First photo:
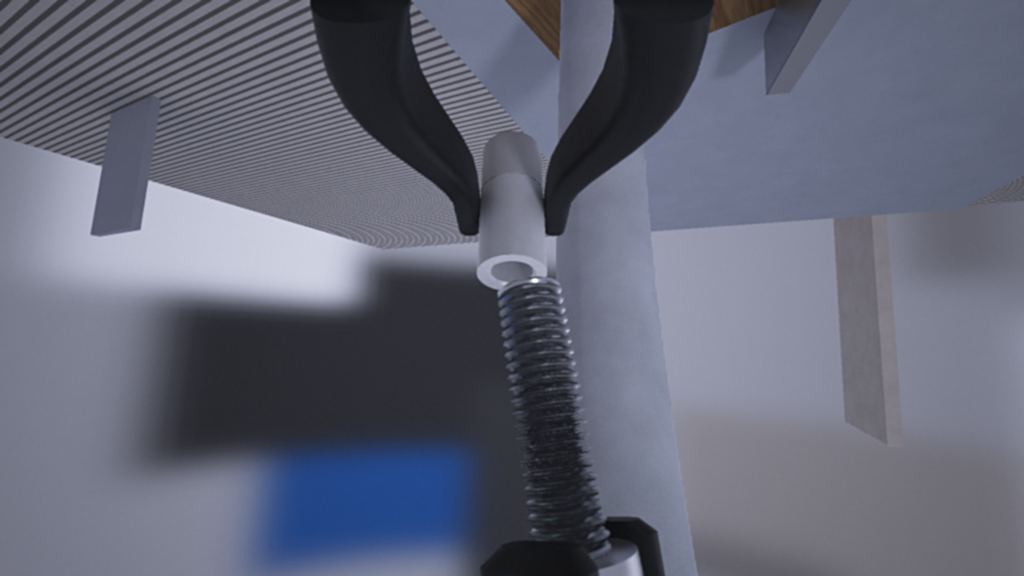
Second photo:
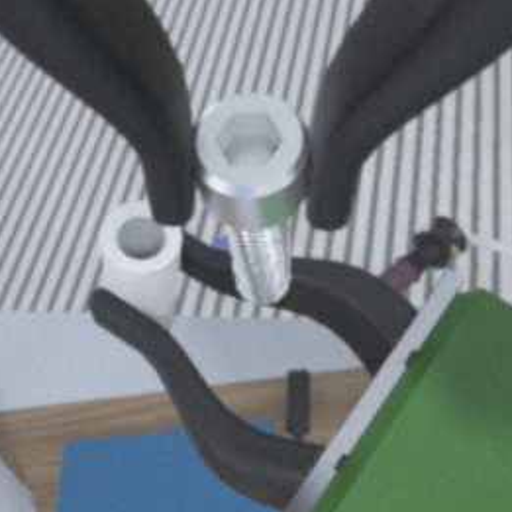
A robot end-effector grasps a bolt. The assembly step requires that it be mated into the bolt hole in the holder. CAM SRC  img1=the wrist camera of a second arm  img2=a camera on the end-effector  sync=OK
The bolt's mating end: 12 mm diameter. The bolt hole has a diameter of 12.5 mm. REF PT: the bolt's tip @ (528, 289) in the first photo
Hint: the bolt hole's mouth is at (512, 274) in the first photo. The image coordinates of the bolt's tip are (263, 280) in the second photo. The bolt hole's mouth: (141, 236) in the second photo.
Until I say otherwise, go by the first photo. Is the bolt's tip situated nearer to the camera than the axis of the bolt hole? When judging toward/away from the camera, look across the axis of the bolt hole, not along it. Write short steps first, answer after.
The first photo: leading end at (528, 289), bolt hole at (512, 274)
The second photo: leading end at (263, 280), bolt hole at (141, 236)
Let g be the gap along the axis, d the offset away from the first photo's camera, and s the offset to the right in the first photo
s ≈ 3.7 mm
In the first photo it looks 2.7 mm out along the axis: 0.86 g + 0.52 d - 0.01 s = 2.7
In the second photo it looks 26.2 mm across the axis (right is positive): -0.8 d - 0.61 s = 26.2
Solving: g = 24.7 mm, d = -35.6 mm
Answer: yes
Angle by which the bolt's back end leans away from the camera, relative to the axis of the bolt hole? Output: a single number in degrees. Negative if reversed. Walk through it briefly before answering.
If it were straight, the bolt would be seen about 61° from end-on
It's seen about 69° from end-on
Its back end leans 69 - 61 = 8° further from the camera, so its leading end points nearer to the camera
Answer: 8
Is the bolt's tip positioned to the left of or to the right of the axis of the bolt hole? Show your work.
Leading end at (528, 289), bolt hole at (512, 274)
Gap along the axis ≈ 24.9 mm
Pushed straight in, it lands at (526, 187)
Its miss has a component of 14.7 px to the right
Scale that way ≈ 3.95 px/mm
Offset = 14.7 / 3.95 = 3.7 mm
Answer: right
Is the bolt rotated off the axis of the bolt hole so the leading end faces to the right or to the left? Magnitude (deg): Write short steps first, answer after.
Leading end at (528, 289)
30 mm back along its center line: (557, 467)
If it were straight, that would be at (532, 469)
The difference has a component of 26.3 px to the right
At about 6.67 px/mm, that's 26.3 / 6.67 = 3.9 mm
Its back end leans asin(3.9 / 30) = 7° that way, so its leading end points to the left
Answer: left, 7°
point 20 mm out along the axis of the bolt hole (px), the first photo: (512, 338)
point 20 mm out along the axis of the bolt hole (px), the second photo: (140, 193)
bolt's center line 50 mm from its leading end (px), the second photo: (250, 151)
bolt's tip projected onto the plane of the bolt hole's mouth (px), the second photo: (249, 324)
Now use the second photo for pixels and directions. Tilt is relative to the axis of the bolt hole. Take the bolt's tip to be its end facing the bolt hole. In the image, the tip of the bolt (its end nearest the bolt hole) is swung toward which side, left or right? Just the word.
right
